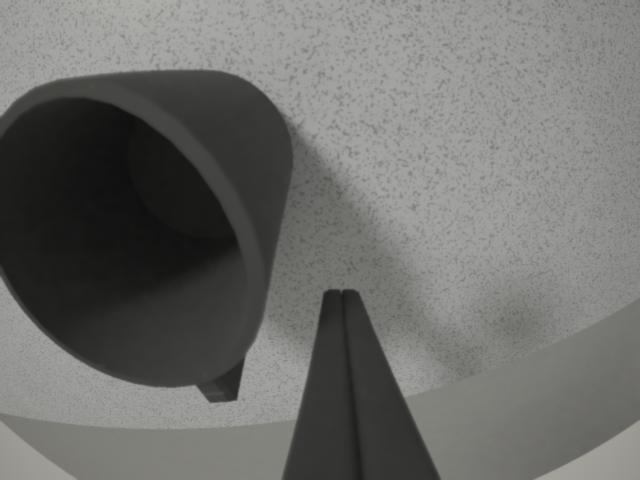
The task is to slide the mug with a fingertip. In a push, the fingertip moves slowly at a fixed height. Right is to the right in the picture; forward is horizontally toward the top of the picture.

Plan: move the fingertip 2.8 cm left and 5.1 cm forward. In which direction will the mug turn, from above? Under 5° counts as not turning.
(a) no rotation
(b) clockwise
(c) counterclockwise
c

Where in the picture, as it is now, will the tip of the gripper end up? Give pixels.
(242, 144)

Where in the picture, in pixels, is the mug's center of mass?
(176, 204)

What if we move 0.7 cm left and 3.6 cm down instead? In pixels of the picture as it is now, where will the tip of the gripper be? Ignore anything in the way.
(318, 242)

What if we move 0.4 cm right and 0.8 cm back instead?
(349, 311)

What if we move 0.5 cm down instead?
(339, 284)

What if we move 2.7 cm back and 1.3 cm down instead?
(336, 324)

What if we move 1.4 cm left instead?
(300, 294)

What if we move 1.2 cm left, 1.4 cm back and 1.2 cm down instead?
(306, 302)
